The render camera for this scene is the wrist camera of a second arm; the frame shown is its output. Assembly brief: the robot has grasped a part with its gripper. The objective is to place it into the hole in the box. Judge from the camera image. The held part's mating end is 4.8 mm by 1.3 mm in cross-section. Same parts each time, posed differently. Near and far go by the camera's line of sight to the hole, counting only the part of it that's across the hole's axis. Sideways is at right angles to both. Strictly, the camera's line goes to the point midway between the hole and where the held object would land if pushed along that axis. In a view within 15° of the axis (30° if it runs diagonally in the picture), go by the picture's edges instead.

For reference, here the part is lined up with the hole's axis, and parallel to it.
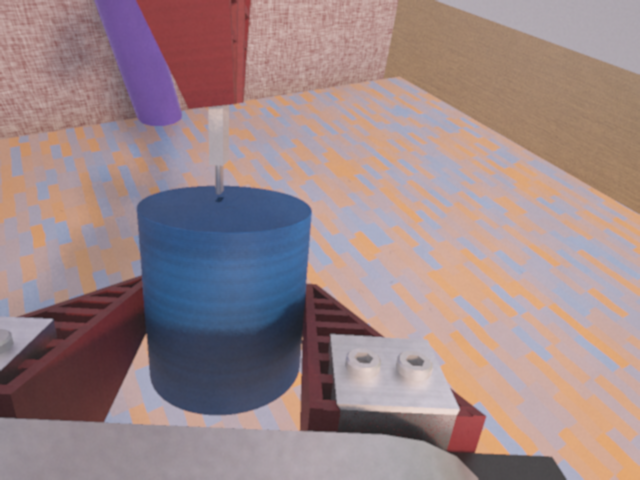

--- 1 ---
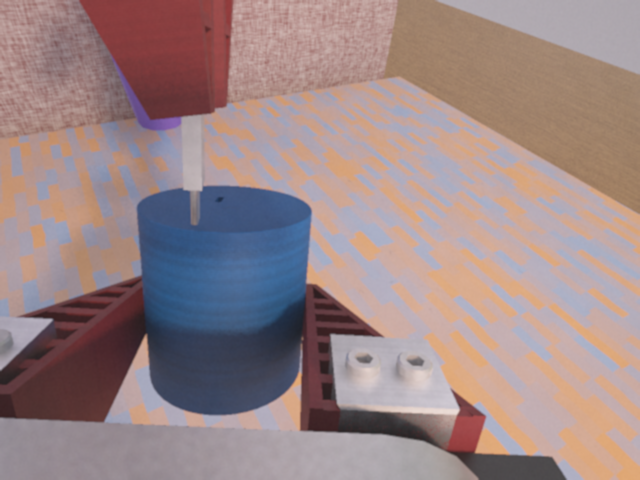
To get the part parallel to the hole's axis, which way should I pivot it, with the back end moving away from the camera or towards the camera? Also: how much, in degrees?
Away, 2.1°

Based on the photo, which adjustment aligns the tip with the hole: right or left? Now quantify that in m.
Right, 0.0050 m

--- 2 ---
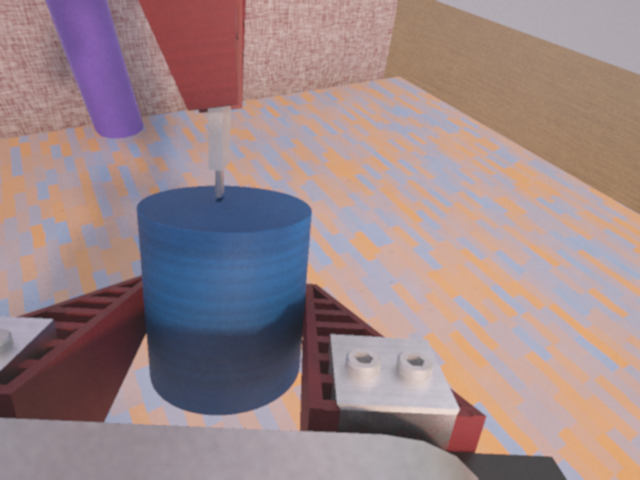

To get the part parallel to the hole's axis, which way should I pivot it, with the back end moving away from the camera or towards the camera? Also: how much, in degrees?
Away, 5.4°

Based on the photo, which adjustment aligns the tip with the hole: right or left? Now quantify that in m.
0.0000 m

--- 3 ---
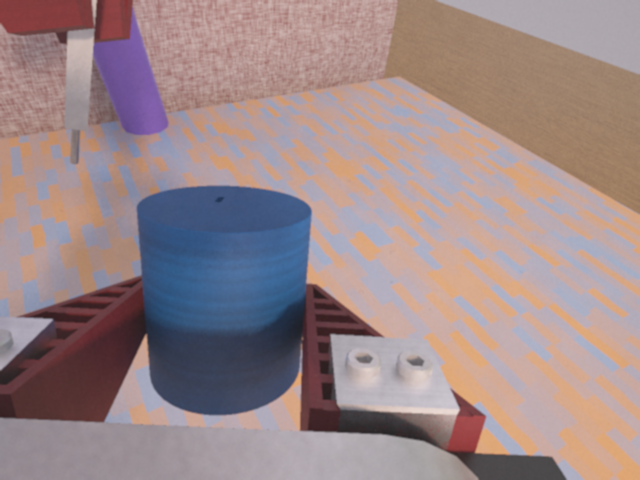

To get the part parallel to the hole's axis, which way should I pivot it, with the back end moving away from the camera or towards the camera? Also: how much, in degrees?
Away, 18.8°

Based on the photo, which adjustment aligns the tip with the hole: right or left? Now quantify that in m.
Right, 0.0267 m

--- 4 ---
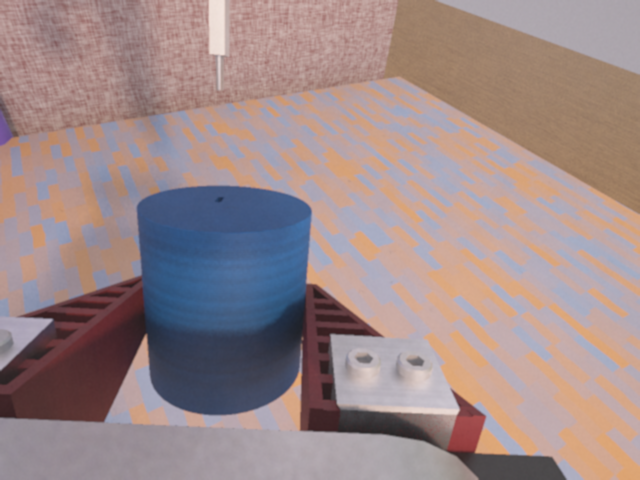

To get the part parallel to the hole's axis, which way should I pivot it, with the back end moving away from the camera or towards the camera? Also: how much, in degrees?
Away, 0.8°

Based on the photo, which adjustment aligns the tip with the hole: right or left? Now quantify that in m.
Left, 0.0002 m

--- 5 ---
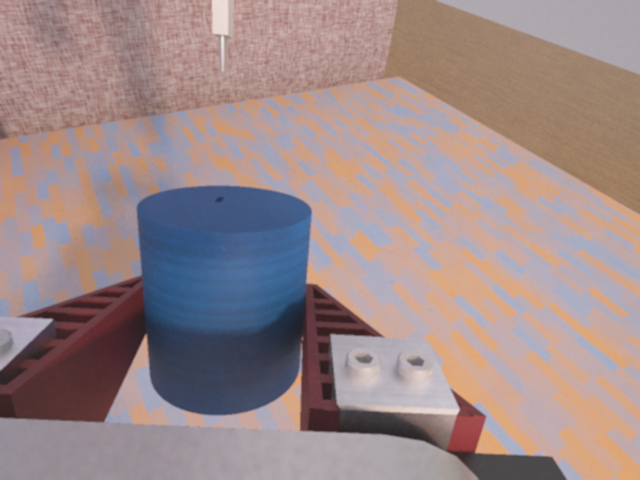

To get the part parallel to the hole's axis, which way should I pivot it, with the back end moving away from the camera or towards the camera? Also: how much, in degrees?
0.0°

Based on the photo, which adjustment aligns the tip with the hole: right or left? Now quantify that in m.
Left, 0.0010 m

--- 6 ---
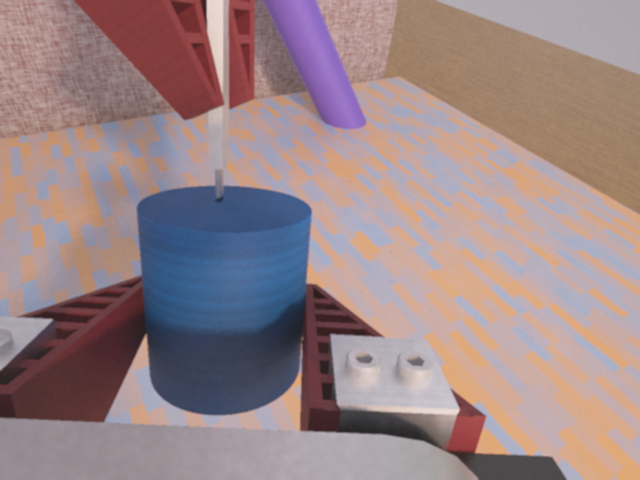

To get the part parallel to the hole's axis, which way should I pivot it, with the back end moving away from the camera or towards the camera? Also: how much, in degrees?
Towards, 0.1°

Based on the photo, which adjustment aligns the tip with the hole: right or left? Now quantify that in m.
Right, 0.0001 m

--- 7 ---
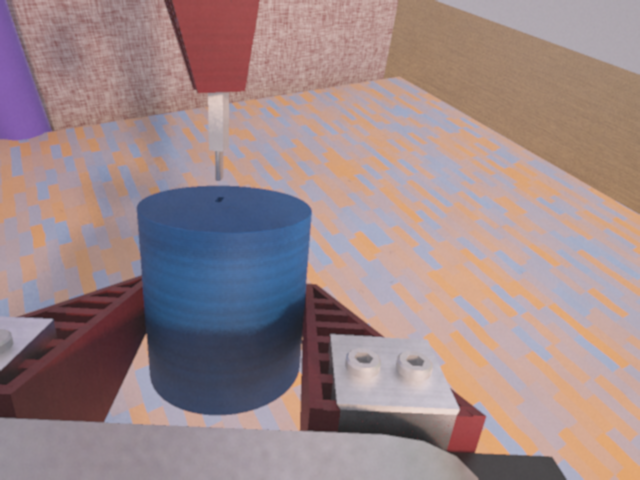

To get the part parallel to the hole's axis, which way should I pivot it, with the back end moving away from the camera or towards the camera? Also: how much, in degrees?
0.0°

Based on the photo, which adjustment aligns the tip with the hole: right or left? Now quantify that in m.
0.0000 m
